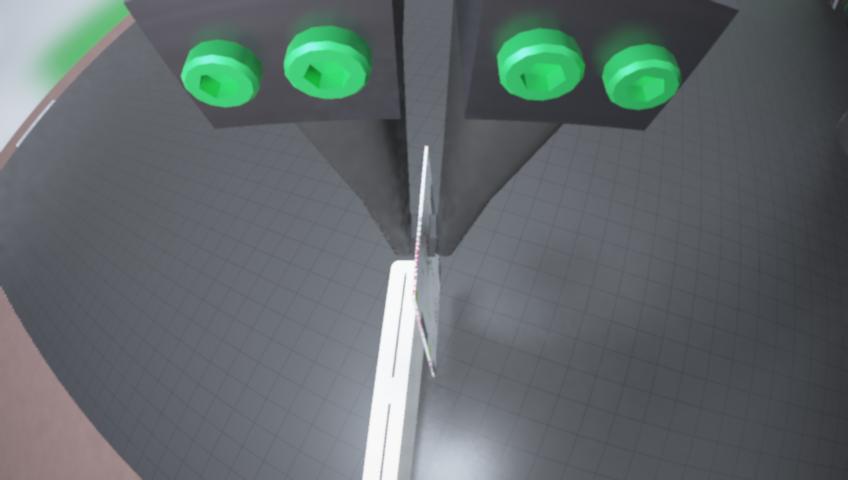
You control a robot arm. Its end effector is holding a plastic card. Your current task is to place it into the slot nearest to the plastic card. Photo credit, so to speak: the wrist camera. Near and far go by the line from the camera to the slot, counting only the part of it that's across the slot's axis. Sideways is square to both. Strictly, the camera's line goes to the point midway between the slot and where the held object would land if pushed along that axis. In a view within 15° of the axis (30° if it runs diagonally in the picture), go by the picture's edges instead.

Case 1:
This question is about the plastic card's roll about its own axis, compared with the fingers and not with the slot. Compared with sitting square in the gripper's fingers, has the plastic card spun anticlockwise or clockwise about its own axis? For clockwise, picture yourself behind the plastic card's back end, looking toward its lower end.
clockwise

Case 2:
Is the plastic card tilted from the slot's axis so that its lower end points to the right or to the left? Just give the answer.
left

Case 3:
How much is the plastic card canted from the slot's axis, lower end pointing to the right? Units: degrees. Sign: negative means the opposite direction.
-3

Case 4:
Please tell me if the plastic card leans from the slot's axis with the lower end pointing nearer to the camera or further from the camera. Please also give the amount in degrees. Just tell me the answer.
0 deg

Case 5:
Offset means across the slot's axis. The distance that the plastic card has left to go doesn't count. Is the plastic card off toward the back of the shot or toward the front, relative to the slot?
Toward the front

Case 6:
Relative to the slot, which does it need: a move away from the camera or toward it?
away

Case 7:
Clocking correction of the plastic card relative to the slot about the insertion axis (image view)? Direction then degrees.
CW 2 deg

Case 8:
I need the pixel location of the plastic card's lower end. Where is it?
[437, 320]

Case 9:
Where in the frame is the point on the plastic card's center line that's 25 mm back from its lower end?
[433, 299]

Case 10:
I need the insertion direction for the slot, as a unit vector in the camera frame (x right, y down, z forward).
[0.14, 0.50, 0.85]

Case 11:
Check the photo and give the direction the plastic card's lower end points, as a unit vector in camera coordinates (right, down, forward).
[0.09, 0.53, 0.84]

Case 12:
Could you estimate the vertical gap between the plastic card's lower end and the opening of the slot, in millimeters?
3.7

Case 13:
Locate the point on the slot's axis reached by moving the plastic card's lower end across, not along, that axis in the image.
[397, 320]

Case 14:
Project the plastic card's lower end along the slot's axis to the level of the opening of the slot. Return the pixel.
[437, 323]
